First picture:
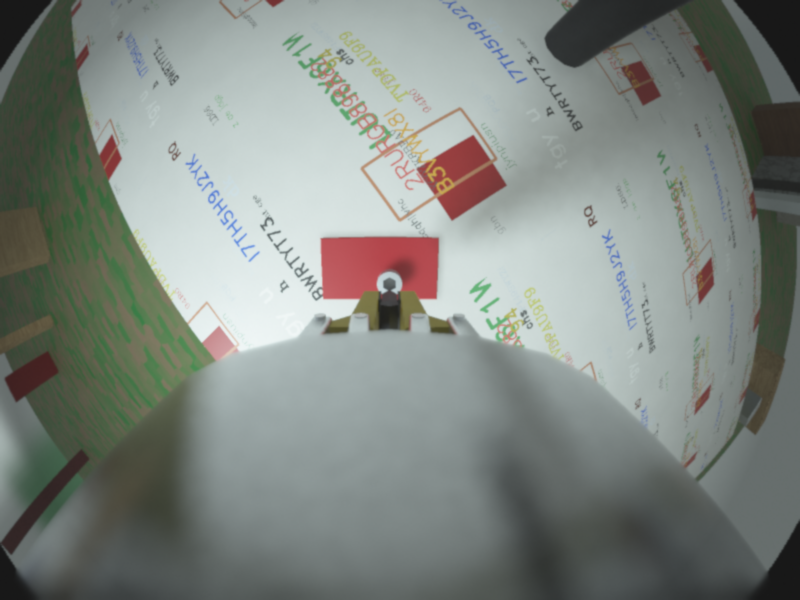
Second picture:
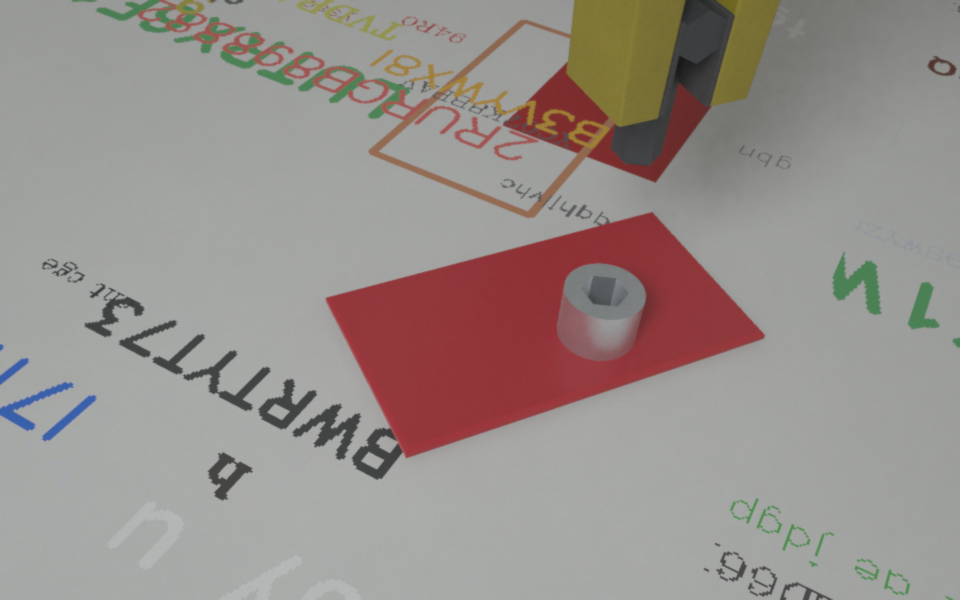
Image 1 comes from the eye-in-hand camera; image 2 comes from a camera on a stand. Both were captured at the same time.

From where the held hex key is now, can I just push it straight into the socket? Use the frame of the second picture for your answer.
Yes. It's lined up and straight, so slide it straight in.
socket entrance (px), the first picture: (389, 284)
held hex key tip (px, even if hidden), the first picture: (389, 297)
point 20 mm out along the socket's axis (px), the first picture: (389, 290)
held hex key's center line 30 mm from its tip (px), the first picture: (389, 312)
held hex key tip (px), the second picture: (635, 153)
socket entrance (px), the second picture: (605, 290)
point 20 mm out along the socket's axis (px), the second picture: (620, 219)
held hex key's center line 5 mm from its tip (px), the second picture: (640, 131)
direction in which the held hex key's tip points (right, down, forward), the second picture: [-0.07, 0.72, 0.69]
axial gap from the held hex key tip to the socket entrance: 36.4 mm
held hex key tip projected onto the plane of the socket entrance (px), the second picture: (604, 291)
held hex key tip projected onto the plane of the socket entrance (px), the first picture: (389, 284)
